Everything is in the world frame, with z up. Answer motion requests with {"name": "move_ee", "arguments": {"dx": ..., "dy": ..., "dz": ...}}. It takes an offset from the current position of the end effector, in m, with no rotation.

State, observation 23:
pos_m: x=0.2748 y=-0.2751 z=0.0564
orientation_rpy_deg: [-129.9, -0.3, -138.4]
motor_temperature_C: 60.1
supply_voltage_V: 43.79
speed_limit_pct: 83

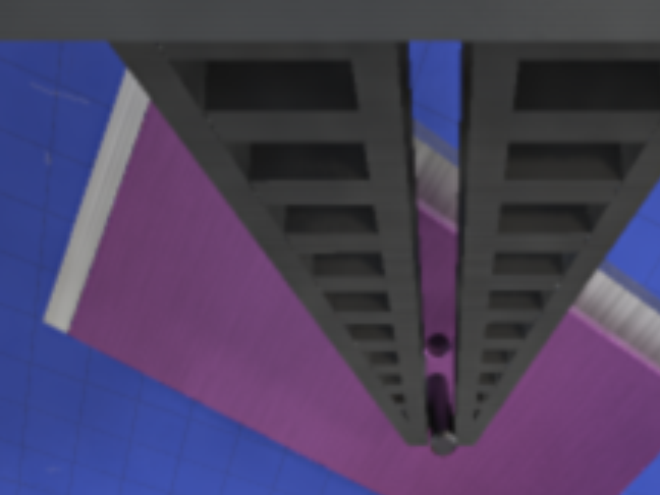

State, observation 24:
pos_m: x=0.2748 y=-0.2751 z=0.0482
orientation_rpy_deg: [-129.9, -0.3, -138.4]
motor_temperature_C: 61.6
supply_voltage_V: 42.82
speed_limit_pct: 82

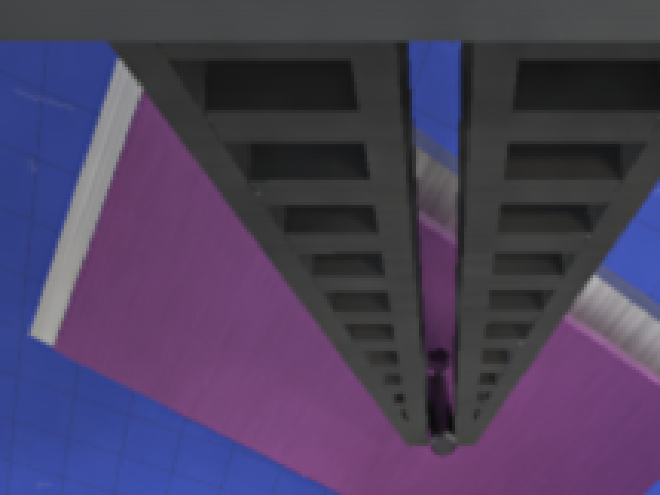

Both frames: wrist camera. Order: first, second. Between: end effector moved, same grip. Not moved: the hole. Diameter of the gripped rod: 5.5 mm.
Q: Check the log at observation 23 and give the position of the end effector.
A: x=0.2748 y=-0.2751 z=0.0564
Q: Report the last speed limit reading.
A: 82%
